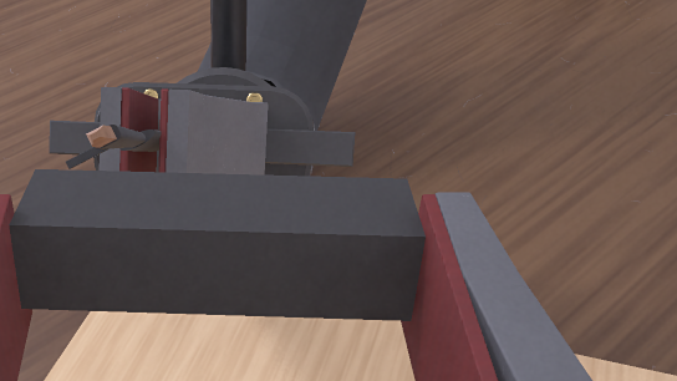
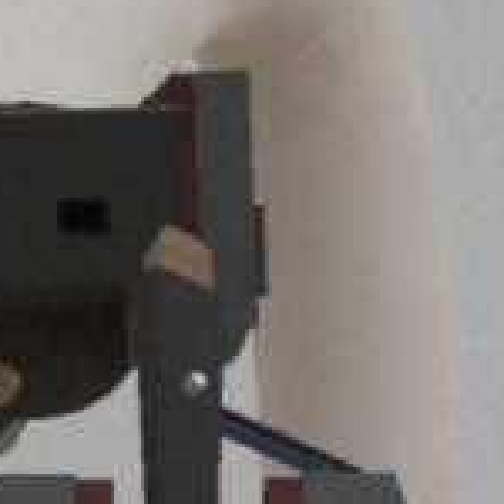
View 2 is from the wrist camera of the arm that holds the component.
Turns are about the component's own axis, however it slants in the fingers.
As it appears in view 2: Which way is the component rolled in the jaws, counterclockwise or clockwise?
Clockwise
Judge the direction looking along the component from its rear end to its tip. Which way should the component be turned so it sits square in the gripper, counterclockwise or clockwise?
Counterclockwise
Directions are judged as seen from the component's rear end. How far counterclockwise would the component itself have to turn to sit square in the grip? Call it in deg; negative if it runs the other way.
29
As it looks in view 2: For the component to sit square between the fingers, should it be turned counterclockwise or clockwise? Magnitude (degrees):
Counterclockwise, 29°
